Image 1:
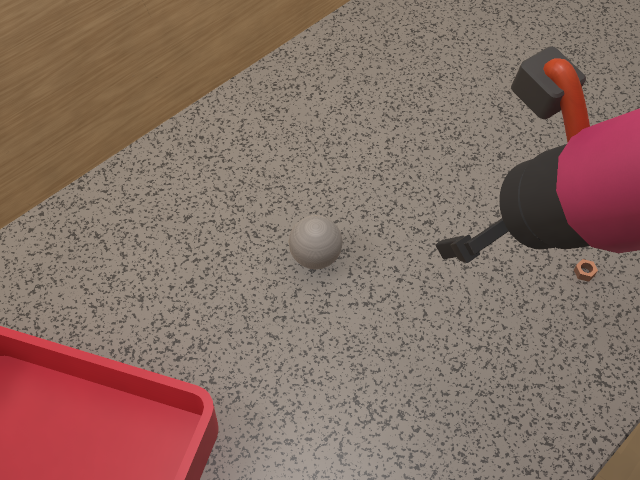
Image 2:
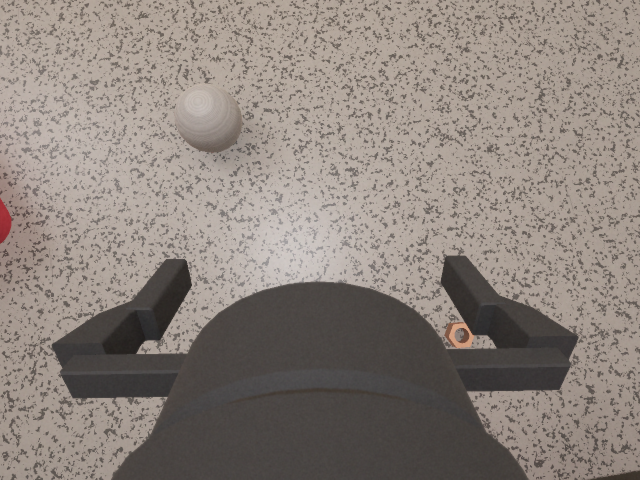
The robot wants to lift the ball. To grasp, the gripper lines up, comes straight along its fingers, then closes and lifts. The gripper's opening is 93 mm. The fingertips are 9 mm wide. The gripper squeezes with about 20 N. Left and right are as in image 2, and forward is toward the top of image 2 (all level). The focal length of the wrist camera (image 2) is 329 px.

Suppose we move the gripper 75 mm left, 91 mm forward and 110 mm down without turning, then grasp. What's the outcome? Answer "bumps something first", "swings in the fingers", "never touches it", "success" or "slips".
slips

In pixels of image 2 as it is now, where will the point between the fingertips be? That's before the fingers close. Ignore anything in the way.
(214, 155)

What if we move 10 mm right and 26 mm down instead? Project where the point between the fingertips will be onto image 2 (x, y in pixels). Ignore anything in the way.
(339, 274)

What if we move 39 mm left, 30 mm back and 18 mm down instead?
(221, 346)

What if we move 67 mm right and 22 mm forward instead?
(493, 212)

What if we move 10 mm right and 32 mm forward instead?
(343, 188)
